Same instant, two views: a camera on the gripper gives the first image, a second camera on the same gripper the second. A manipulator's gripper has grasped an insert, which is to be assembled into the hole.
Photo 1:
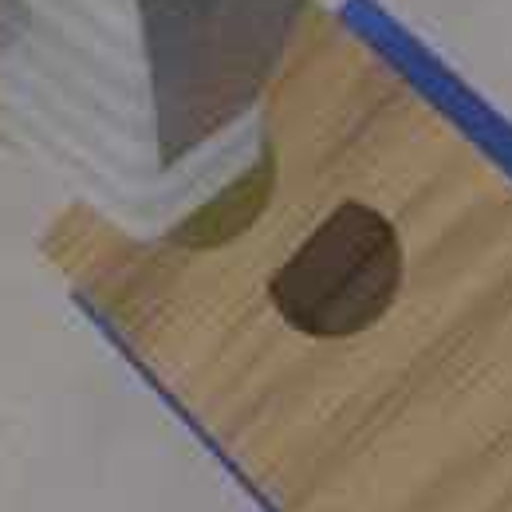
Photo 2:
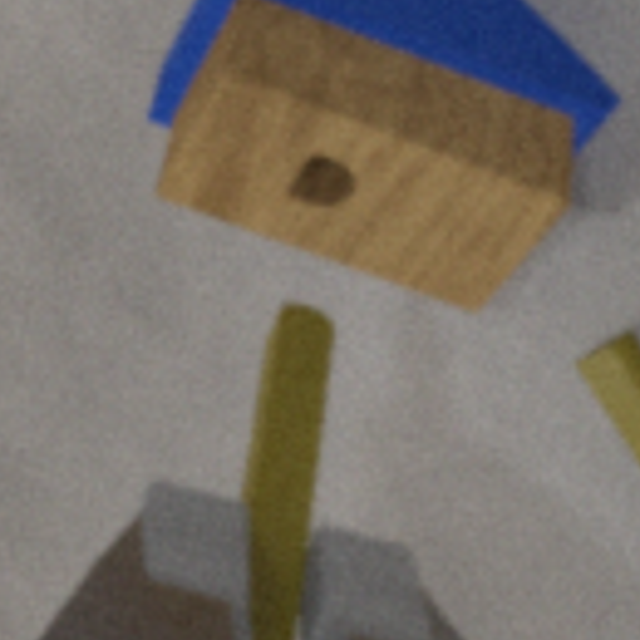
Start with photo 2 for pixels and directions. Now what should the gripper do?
Turn the insert 7 degrees clockwise, as seen from its back end. Then guide it straight in.
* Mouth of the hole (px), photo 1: (333,268)
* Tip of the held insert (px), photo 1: (202,175)
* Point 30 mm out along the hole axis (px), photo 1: (149,135)
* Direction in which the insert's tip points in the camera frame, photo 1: [0.45, 0.32, 0.84]
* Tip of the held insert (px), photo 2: (296,327)
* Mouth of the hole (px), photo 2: (318,181)
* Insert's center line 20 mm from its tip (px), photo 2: (273,482)
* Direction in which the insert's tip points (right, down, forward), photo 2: [0.16, -0.70, 0.70]
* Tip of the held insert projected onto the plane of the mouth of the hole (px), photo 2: (317,181)
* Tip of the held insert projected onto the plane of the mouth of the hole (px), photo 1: (332,268)
